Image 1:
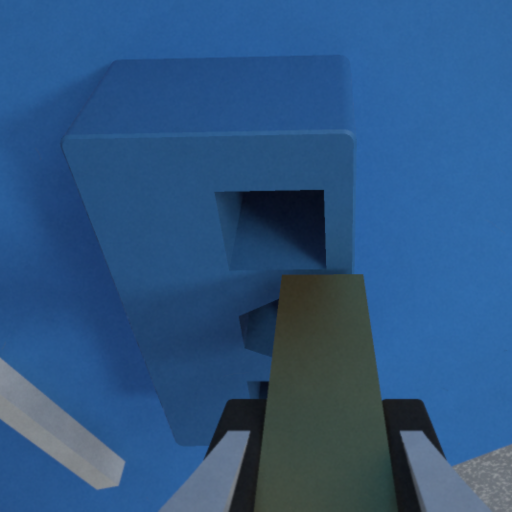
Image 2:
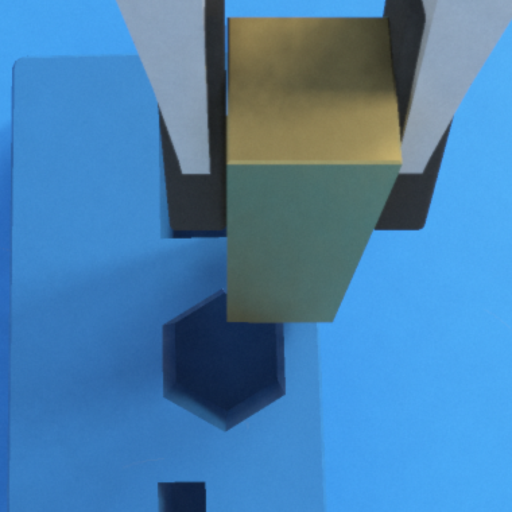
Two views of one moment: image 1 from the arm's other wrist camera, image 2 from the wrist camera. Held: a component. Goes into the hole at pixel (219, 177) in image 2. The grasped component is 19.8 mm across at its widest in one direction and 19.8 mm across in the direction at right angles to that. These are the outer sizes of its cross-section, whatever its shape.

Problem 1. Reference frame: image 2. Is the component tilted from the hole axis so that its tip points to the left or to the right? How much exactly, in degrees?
left, 0.6°
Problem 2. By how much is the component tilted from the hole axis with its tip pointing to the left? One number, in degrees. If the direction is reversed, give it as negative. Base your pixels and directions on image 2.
0.6
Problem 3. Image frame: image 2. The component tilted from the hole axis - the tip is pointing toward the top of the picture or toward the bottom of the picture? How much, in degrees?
down, 15.2°
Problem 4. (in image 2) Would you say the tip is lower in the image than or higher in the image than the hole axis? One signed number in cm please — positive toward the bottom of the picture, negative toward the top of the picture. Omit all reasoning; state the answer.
2.0
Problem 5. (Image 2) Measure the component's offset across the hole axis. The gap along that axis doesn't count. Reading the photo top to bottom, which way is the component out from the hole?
Toward the bottom
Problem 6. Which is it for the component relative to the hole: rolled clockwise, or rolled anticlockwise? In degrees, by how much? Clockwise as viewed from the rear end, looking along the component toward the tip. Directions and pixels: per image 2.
clockwise, 1.3°
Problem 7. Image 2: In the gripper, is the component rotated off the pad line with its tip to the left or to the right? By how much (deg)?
left, 0.6°
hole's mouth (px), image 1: (273, 232)
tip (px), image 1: (322, 308)
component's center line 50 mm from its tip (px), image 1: (324, 464)
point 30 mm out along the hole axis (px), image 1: (263, 330)
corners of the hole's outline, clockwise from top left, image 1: (214, 191), (323, 189), (326, 269), (229, 270)
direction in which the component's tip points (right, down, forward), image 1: [-0.01, -0.45, 0.89]
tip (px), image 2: (278, 272)
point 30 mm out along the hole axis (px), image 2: (215, 150)
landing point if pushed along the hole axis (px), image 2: (277, 273)
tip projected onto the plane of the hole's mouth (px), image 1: (322, 290)
